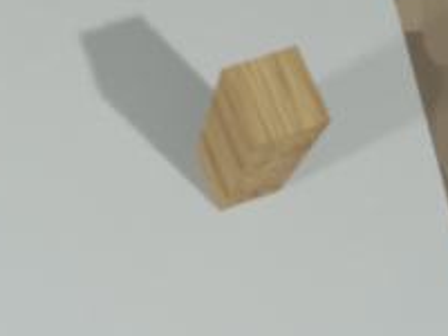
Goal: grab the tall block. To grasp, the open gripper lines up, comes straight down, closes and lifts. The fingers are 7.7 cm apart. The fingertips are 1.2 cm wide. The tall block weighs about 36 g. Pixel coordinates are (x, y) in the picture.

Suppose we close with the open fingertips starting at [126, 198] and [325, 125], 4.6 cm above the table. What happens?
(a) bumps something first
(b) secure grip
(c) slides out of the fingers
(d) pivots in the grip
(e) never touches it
b
